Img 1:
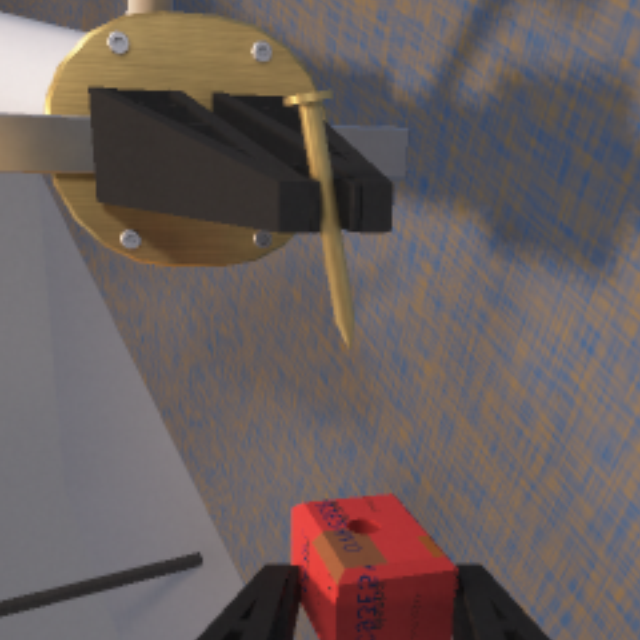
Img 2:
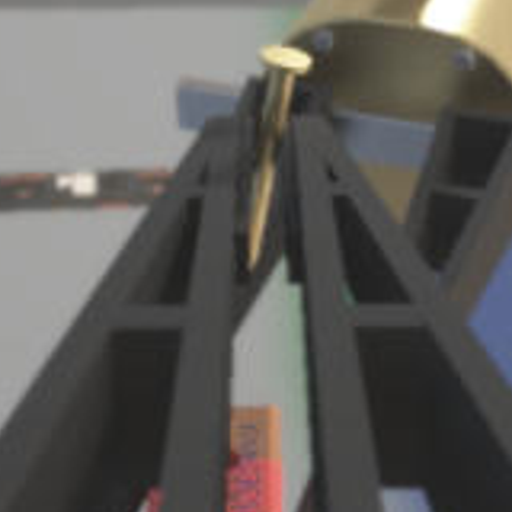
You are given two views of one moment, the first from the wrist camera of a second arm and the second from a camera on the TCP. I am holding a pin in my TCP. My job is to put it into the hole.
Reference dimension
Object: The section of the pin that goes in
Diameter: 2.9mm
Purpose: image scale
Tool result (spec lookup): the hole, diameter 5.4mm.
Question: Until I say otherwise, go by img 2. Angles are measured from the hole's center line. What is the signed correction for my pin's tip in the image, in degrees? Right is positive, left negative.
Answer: 10°
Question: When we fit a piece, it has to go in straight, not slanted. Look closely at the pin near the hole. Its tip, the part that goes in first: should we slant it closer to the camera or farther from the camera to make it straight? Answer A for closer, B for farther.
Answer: A
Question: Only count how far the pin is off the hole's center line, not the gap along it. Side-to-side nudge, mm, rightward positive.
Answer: -3.1 mm
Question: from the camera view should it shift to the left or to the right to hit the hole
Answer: to the left
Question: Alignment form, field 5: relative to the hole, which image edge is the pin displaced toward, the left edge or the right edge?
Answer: Right edge
